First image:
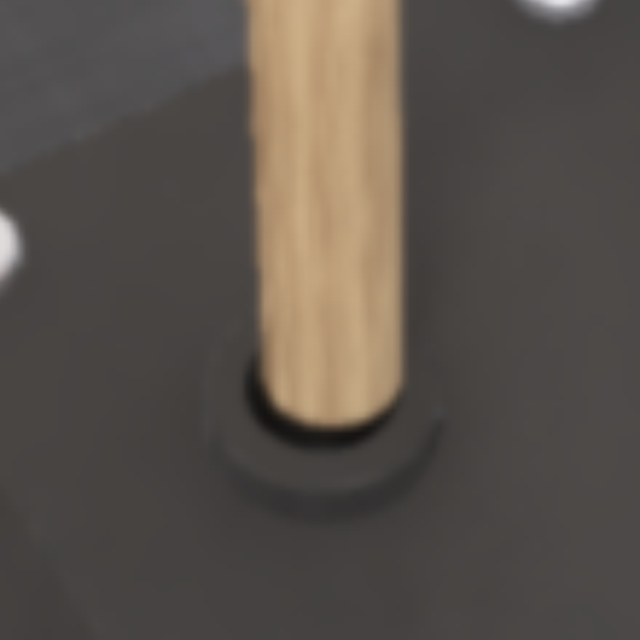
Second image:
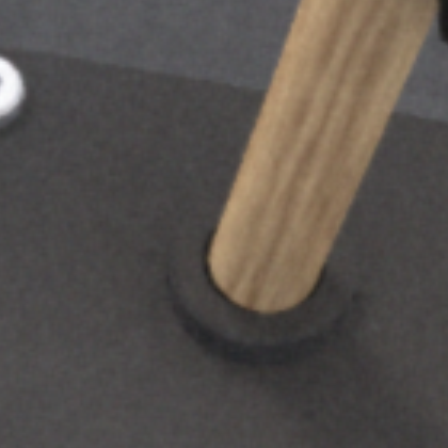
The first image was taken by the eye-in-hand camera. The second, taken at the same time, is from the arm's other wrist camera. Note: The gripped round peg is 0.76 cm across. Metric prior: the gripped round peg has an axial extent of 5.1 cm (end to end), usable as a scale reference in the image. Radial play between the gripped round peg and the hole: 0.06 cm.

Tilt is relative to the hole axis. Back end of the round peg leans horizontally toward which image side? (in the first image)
Left
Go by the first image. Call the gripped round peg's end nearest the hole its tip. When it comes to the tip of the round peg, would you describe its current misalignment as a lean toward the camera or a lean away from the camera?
Toward
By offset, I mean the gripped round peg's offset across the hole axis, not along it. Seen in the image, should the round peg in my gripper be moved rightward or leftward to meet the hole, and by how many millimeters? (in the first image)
Leftward, 1 mm
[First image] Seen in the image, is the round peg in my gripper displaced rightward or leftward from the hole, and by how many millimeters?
Rightward, 1 mm
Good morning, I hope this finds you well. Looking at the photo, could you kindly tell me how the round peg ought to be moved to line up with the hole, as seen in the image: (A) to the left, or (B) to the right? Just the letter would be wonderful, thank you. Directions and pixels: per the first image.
A
